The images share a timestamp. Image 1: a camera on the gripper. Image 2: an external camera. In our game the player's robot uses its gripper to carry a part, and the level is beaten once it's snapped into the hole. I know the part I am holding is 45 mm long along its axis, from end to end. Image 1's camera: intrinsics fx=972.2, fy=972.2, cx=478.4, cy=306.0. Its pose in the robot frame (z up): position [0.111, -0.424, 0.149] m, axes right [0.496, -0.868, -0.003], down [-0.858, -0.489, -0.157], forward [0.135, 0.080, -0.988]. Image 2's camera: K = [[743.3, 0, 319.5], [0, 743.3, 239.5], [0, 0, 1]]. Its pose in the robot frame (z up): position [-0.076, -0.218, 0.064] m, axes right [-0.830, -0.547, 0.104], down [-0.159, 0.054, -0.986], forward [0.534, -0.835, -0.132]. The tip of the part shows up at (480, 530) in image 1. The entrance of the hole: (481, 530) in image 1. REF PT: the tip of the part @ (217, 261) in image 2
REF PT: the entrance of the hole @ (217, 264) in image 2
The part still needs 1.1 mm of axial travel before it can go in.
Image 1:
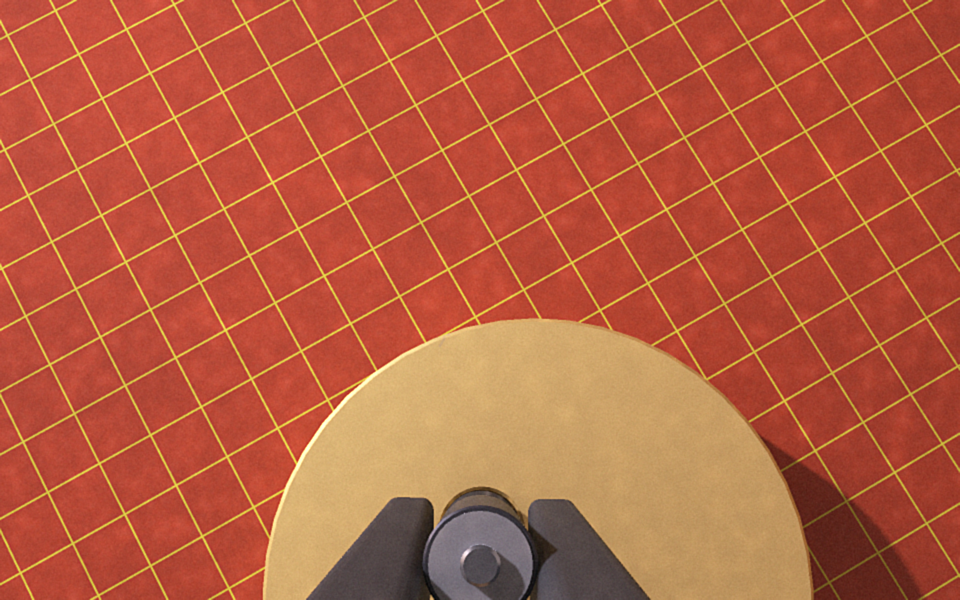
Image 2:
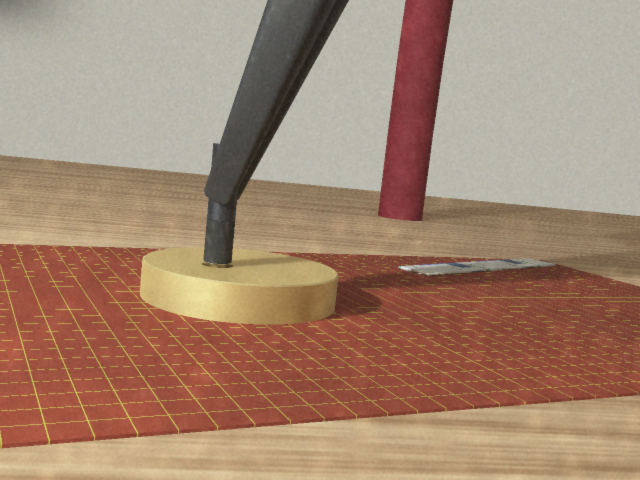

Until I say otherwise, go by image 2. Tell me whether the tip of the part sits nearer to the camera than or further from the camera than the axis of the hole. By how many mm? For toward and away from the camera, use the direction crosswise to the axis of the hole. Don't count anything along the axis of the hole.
0 mm

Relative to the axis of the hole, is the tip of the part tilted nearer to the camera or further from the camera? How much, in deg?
0°

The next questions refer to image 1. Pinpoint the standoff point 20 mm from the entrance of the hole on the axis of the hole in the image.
(481, 542)

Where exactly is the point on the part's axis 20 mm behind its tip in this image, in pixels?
(480, 542)

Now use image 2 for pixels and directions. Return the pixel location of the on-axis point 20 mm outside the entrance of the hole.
(222, 211)

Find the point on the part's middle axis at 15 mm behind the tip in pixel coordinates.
(220, 222)

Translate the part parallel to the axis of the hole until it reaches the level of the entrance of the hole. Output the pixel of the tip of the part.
(217, 264)

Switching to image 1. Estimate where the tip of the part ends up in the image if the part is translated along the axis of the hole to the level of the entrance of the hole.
(480, 529)

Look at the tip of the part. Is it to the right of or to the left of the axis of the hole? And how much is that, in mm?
0 mm

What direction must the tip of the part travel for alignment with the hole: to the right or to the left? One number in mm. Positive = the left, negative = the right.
0
